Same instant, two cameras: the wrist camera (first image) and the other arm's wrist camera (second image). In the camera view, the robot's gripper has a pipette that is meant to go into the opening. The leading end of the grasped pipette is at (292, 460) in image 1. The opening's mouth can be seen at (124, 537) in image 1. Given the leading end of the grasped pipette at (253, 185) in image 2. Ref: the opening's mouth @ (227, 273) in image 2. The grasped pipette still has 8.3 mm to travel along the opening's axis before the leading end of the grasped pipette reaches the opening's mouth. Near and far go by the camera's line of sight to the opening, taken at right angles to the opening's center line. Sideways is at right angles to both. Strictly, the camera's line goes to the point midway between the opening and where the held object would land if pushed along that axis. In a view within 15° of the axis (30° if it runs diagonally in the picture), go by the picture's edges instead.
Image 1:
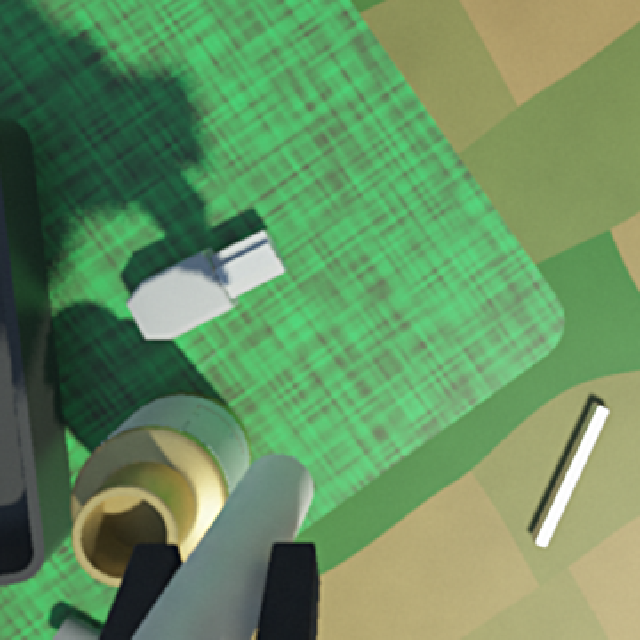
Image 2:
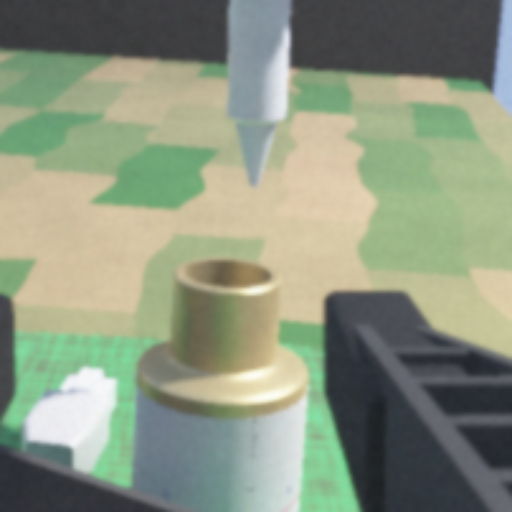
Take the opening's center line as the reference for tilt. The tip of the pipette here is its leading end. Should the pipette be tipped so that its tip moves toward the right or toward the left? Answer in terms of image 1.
Its tip should move toward the left.

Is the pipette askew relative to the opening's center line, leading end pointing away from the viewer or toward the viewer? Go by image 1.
toward

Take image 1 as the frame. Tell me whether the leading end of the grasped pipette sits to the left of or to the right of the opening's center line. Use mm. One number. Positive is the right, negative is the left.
+21

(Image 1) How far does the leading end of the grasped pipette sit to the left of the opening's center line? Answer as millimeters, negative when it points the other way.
-21

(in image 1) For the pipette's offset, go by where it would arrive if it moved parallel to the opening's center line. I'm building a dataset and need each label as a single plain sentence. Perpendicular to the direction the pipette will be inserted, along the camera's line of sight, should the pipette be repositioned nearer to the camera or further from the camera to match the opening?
It should be repositioned further from the camera.

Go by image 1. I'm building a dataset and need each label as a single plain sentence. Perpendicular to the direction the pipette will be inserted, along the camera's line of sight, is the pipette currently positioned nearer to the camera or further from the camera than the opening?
It is positioned nearer to the camera.

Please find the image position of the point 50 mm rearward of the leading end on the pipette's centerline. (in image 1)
(234, 567)

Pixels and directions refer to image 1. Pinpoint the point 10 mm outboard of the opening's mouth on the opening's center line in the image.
(109, 557)

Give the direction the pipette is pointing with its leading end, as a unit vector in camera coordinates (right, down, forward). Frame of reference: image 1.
[-0.05, -0.05, 1.00]

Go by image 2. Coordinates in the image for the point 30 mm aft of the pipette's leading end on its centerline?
(258, 54)

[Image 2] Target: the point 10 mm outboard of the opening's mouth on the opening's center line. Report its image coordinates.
(230, 223)

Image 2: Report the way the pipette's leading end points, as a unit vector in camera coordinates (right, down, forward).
[-0.03, 0.97, 0.26]

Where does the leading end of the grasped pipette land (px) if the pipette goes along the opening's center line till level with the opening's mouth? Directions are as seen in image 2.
(251, 221)

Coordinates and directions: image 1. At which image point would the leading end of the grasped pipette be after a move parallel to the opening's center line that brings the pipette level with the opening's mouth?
(297, 448)
